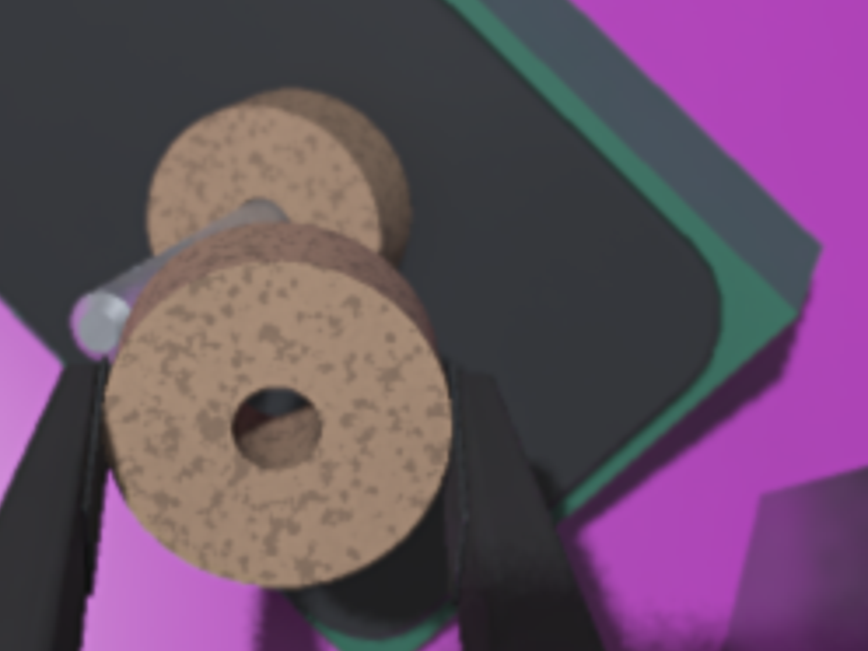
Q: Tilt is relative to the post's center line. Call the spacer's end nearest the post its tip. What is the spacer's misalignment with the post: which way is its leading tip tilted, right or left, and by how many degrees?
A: Left, 20 degrees

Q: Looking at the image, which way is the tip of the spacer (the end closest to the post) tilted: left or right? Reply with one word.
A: left

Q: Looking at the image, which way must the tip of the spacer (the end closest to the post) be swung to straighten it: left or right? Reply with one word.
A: right

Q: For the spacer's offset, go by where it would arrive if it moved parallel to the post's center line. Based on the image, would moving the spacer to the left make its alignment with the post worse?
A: No
